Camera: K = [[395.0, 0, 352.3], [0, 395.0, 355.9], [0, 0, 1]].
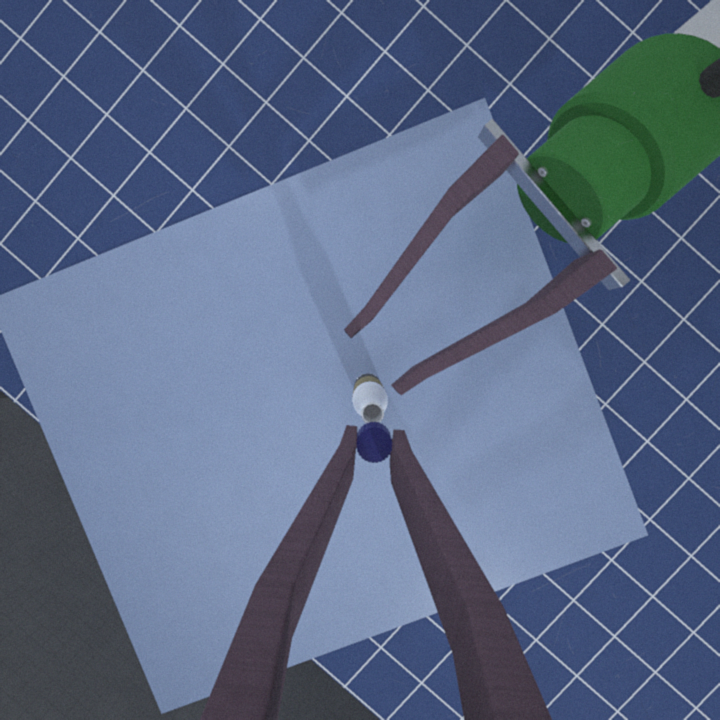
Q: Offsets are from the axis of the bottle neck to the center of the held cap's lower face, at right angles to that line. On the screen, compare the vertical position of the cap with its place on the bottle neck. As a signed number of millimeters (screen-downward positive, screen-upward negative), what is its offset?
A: +11 mm

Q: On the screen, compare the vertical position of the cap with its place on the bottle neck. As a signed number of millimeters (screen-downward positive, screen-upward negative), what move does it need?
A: -11 mm

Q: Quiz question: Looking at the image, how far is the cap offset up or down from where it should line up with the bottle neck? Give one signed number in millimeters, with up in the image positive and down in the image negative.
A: -11 mm
